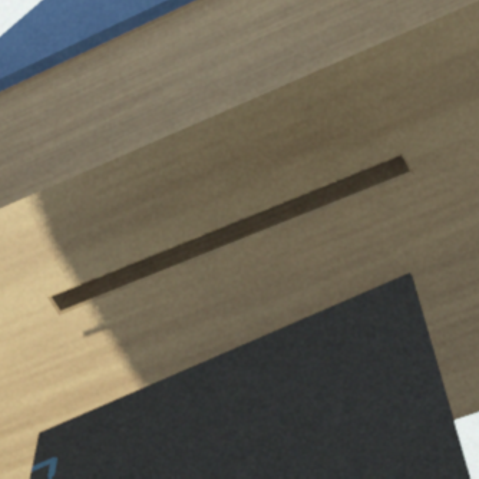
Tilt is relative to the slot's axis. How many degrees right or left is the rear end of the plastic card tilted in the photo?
6° right.

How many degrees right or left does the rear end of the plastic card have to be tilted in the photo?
6° left.

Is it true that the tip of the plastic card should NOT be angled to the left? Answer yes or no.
yes

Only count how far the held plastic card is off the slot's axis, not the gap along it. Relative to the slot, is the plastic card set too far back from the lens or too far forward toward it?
Too far back from the lens, 7.2 mm.

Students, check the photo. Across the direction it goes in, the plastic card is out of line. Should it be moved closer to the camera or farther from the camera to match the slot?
Closer

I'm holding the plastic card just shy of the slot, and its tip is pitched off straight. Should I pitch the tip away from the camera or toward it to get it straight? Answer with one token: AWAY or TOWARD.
TOWARD

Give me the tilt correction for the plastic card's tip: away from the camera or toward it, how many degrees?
Toward the camera, 3°

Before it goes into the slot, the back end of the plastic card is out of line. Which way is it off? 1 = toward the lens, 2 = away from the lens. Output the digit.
1

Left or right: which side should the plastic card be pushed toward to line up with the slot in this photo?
left

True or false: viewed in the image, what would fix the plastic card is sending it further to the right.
False
